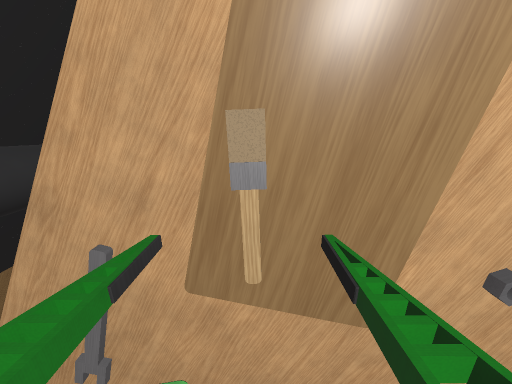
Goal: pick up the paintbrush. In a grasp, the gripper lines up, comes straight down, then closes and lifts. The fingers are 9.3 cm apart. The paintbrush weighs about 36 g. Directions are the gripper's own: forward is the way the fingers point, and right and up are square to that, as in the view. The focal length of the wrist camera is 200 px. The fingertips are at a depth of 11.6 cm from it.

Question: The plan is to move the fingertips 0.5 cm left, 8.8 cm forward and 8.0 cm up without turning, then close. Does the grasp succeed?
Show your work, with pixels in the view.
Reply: Open fingertips: (188, 110) and (292, 109)
Their height above the table: 0.3 cm
Way in: clear.
The fingers overlap it by 0.9 cm from their tips.
Width at the pads: 3.3 cm
Once gripped, the pads press on it head-on.
Weight: about 36 g
Center of mass: (249, 193), 7.6 cm horizontally from the middle of where it's gripped
The pads can hold that.
Answer: Yes.
